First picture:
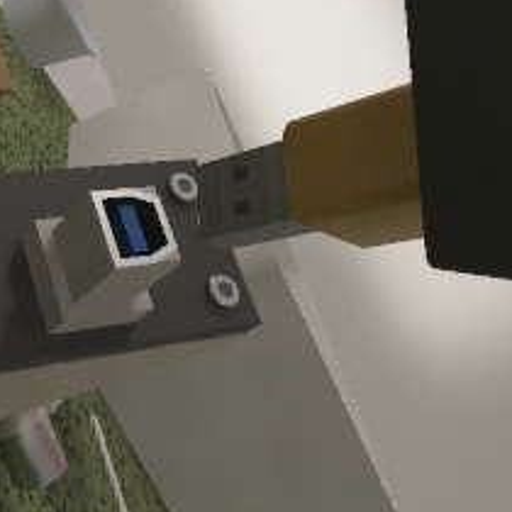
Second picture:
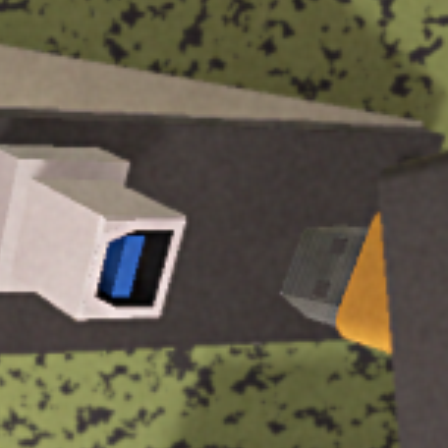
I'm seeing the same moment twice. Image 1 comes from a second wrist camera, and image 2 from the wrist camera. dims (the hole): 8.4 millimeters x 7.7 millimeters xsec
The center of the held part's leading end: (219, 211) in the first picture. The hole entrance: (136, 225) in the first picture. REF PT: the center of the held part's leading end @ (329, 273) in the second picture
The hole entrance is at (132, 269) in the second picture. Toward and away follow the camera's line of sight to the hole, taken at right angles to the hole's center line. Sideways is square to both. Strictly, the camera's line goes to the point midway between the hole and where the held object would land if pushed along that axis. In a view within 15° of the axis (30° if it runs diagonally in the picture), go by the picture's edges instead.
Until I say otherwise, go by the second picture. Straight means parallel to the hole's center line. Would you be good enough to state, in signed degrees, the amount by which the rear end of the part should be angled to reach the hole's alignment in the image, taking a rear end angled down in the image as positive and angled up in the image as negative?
+8°
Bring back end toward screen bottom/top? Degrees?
Toward screen bottom, 8°
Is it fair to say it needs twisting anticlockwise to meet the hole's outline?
Yes
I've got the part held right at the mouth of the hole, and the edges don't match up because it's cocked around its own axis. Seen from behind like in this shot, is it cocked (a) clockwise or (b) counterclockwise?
a
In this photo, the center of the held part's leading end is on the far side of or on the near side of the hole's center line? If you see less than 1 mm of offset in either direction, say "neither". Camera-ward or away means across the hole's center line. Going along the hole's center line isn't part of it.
neither
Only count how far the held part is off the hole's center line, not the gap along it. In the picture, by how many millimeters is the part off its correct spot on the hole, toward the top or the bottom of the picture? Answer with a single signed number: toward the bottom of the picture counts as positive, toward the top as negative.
-7.7 mm
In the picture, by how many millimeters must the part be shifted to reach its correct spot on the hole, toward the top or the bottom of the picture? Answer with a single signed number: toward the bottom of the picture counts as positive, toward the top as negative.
+7.7 mm
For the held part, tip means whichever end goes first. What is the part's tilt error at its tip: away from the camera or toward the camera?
The tip is off by 20° away from the camera.
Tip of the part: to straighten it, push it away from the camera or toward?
Toward
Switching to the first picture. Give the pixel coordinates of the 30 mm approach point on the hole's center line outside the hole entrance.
(272, 102)
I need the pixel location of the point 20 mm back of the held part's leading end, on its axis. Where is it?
(406, 165)
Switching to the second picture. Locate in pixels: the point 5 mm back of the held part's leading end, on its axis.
(365, 280)
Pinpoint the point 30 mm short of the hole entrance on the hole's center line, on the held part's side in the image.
(366, 404)
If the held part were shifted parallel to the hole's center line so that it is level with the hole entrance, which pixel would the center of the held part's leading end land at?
(176, 201)
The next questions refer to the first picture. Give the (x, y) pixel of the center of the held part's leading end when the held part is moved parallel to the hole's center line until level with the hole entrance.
(132, 280)
